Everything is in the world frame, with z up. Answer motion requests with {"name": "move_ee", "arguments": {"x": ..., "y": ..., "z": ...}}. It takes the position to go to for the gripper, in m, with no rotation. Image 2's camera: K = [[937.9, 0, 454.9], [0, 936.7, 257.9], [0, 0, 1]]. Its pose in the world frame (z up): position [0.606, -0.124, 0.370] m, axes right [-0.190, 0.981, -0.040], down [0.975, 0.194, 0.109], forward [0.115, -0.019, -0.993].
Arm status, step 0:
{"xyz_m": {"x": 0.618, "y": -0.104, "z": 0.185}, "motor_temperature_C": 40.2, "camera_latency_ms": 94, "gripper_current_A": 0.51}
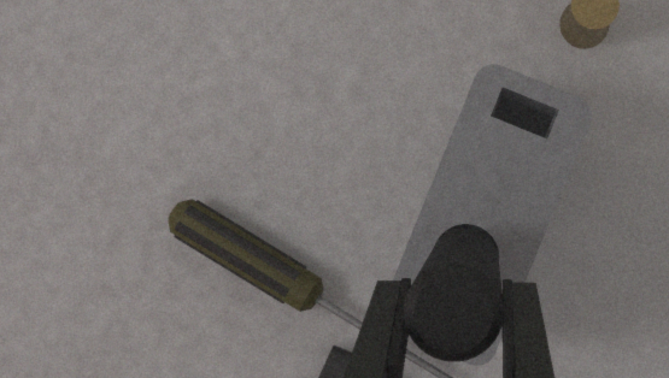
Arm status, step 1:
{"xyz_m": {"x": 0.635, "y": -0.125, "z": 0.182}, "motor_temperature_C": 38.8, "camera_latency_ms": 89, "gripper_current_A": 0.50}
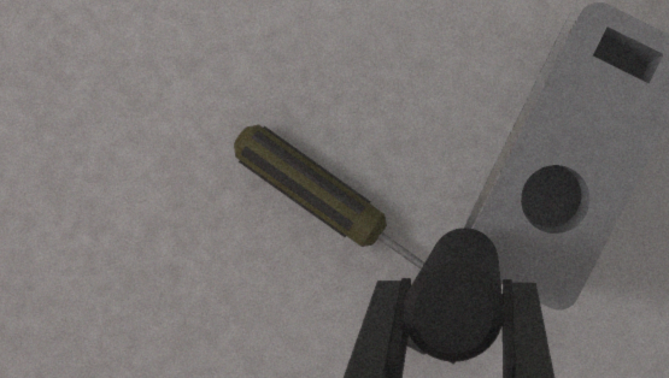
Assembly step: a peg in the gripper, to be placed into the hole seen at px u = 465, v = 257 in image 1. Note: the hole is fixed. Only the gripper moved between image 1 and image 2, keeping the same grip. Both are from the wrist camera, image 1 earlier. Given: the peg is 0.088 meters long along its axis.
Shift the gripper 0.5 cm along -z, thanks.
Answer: {"name": "move_ee", "arguments": {"x": 0.635, "y": -0.125, "z": 0.177}}
